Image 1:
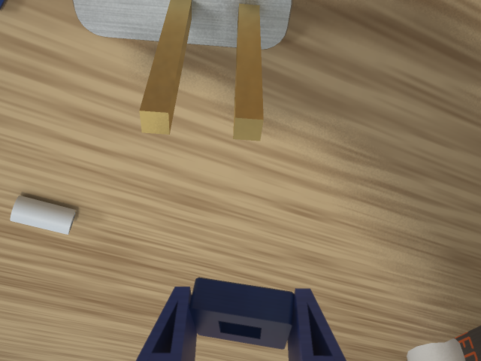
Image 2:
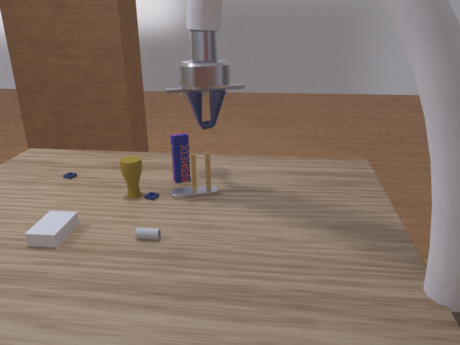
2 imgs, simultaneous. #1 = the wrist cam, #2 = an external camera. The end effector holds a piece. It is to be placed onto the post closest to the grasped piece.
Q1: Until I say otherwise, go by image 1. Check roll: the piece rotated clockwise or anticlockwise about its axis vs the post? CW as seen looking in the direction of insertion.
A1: Anticlockwise
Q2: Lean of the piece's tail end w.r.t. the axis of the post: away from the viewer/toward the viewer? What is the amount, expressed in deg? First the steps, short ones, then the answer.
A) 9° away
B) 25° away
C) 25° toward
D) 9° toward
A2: If it were straight, the piece would be seen about 63° from end-on
It's seen about 72° from end-on
Its tail end leans 72 - 63 = 9° away from the viewer, so its leading end points toward the viewer
Answer: A
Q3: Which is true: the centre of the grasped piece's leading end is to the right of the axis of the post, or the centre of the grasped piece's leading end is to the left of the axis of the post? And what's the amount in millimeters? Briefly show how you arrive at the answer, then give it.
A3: Leading end at (244, 300), post at (247, 129)
Gap along the axis ≈ 45.4 mm
Pushed straight on, it lands at (246, 139)
Its miss has a component of 1.9 px to the left
Scale that way ≈ 3.87 px/mm
Offset = 1.9 / 3.87 = 0.5 mm
Answer: 0.5 mm left
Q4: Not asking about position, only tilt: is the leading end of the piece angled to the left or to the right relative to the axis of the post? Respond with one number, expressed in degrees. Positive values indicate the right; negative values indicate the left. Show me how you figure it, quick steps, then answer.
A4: Leading end at (244, 300)
10 mm back along its center line: (235, 355)
If it were straight, that would be at (244, 353)
The difference has a component of 8.5 px to the left
At about 5.72 px/mm, that's 8.5 / 5.72 = 1.5 mm
Its tail end leans asin(1.5 / 10) = 9° that way, so its leading end points to the right
Answer: 9
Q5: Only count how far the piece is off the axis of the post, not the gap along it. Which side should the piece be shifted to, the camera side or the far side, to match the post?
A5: The camera side, 3.4 mm.
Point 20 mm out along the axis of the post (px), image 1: (247, 188)
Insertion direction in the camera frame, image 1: [0.02, -0.74, 0.67]
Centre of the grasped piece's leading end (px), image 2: (207, 126)
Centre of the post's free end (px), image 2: (207, 153)
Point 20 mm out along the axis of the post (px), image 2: (207, 141)
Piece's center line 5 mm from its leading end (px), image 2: (206, 123)
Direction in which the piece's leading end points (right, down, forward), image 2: [0.11, 0.84, 0.53]
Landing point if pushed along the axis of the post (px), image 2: (207, 153)
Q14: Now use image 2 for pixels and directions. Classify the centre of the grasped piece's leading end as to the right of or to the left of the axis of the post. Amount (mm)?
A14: 0.3 mm right
